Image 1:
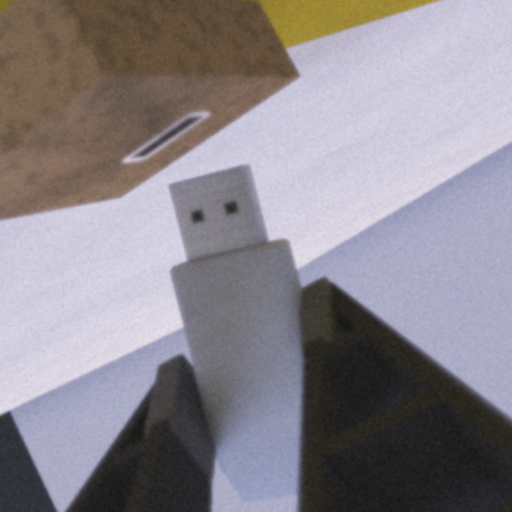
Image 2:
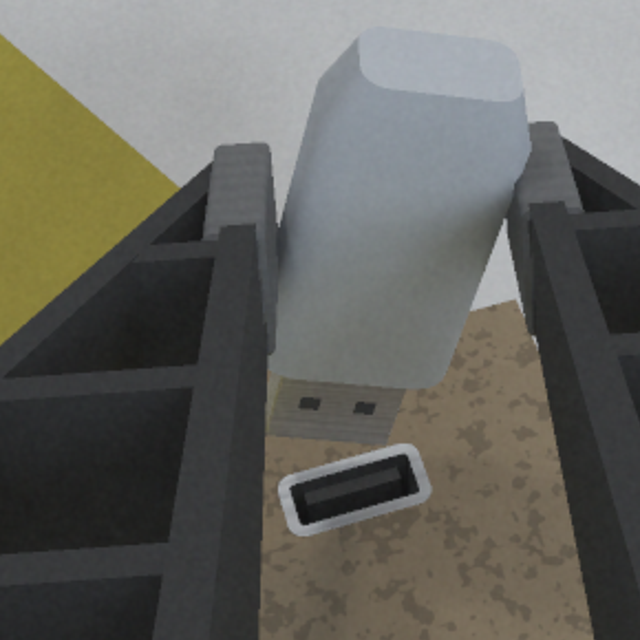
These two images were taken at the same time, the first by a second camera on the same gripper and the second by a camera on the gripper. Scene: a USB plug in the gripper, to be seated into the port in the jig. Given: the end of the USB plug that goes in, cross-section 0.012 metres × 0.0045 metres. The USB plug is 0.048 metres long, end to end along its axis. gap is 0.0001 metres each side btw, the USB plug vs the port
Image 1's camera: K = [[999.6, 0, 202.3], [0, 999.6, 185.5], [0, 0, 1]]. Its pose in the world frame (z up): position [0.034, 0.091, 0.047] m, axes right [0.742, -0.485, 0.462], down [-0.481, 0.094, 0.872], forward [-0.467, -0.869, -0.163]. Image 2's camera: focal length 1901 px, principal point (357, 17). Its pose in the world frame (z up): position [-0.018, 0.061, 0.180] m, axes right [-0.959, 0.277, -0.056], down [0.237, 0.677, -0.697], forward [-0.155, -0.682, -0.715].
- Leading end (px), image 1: (208, 174)
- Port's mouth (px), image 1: (166, 137)
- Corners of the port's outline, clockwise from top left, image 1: (128, 158), (188, 116), (204, 115), (145, 156)
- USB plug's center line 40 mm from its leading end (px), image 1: (275, 435)
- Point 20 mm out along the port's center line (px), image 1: (229, 256)
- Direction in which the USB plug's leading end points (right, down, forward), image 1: [-0.24, -0.97, 0.02]
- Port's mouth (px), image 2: (354, 489)
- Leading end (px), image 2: (324, 422)
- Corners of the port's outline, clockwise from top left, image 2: (288, 486), (406, 452), (420, 492), (300, 527)
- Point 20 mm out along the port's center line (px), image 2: (341, 374)
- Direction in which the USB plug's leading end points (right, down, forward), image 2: [-0.21, 0.74, 0.64]
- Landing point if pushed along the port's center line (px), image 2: (329, 463)
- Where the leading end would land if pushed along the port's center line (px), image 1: (185, 130)

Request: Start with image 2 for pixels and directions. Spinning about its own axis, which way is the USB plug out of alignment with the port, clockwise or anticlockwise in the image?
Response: It's out clockwise.

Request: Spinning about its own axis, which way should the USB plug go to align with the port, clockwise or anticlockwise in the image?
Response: It should go anticlockwise.

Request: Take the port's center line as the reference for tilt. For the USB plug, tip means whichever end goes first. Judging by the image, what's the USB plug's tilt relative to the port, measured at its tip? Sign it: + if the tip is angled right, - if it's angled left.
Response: -16°

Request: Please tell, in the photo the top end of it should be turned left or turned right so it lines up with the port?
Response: left

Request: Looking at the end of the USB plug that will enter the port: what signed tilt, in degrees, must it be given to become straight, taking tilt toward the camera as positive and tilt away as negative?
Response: -3°

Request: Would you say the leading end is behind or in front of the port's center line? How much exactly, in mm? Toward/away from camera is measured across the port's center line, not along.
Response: Behind, 3.2 mm

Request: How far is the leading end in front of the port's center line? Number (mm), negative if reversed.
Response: -3.2

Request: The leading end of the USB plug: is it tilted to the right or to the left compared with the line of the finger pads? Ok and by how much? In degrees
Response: Left, 15°

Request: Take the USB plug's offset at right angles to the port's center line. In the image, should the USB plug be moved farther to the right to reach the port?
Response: Yes

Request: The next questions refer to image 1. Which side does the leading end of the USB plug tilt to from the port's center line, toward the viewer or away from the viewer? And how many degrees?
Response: Toward, 8°

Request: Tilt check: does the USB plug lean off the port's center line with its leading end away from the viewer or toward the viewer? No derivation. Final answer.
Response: Toward
